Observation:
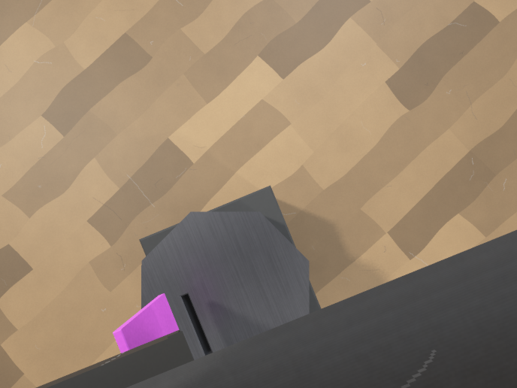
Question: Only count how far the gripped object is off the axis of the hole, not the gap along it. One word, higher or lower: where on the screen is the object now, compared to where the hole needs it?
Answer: higher
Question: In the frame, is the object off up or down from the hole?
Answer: up
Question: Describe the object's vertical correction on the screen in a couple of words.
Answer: Move it down
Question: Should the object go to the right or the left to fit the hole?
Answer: It should go to the right.
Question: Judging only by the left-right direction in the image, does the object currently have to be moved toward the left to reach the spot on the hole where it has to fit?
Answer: No
